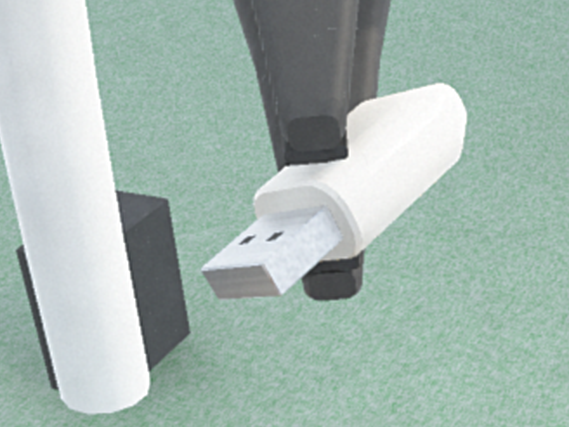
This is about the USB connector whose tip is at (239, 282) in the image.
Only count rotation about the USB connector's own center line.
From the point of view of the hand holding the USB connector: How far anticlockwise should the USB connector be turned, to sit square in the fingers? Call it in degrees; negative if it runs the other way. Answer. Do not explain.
+26
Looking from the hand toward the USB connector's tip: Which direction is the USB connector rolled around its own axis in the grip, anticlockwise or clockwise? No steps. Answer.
Clockwise
